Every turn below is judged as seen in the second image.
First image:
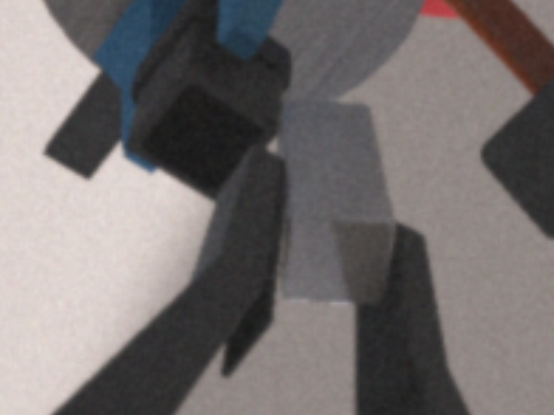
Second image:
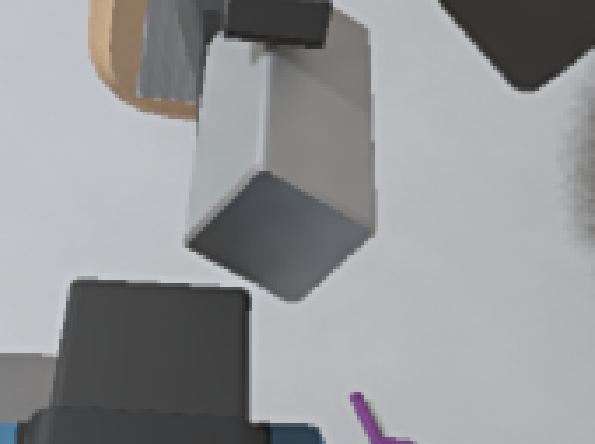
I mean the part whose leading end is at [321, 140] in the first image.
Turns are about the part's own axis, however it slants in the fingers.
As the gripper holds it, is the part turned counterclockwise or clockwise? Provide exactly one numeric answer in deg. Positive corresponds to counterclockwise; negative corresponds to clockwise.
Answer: -26.9
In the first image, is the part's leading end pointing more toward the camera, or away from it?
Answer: Away
